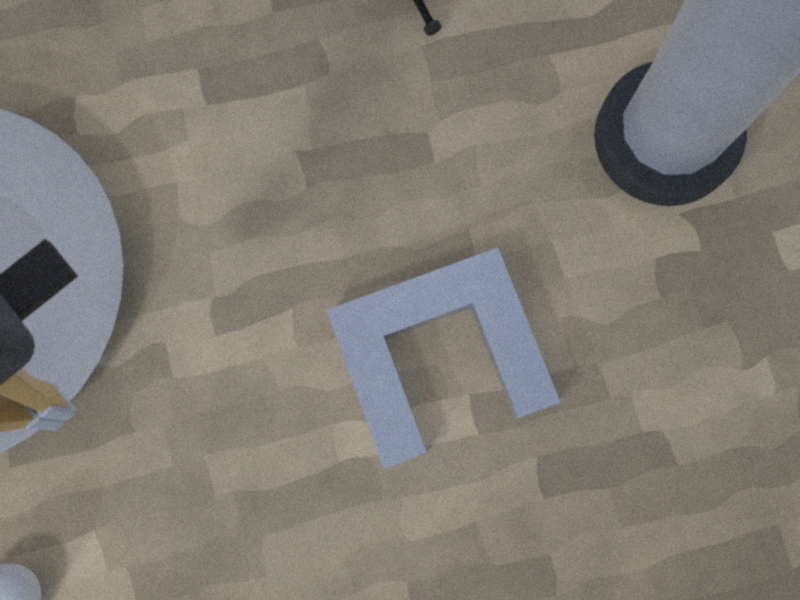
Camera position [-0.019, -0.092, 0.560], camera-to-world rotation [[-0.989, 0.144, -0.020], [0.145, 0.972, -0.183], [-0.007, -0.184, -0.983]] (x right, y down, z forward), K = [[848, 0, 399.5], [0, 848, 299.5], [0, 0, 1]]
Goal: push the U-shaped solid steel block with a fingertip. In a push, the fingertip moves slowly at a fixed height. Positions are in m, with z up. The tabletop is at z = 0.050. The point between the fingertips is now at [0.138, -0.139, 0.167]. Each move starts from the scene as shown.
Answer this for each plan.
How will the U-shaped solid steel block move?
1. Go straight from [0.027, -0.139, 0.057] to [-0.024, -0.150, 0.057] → It slides along with almost no turn.
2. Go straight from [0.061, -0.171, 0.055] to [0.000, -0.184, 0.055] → It slides, and turns clockwise by about 10° (seen from above).
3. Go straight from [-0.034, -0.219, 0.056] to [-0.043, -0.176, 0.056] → It slides along with almost no turn.
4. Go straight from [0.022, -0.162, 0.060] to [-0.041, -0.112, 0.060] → It slides, and turns counterclockwise by about 30° (seen from above).
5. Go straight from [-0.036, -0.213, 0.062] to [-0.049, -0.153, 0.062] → It slides along with almost no turn.
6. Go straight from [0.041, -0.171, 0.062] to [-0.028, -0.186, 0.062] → It slides, and turns clockwise by about 20° (seen from above).
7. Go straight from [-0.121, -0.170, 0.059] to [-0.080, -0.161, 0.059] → It slides along with almost no turn.
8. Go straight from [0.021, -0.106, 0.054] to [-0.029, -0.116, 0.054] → It slides, and turns counterclockwise by about 20° (seen from above).
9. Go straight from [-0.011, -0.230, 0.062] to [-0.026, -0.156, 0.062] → It slides, and turns counterclockwise by about 25° (seen from above).
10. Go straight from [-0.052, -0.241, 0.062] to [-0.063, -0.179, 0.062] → It slides, and turns clockwise by about 15° (seen from above).
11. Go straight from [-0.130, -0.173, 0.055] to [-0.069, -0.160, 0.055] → It slides along with almost no turn.
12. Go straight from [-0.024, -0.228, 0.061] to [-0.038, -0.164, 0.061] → It slides, and turns counterclockwise by about 10° (seen from above).
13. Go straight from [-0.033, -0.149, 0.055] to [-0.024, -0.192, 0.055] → It slides, and turns clockwise by about 15° (seen from above).
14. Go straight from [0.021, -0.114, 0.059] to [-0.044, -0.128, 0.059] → It slides, and turns counterclockwise by about 25° (seen from above).
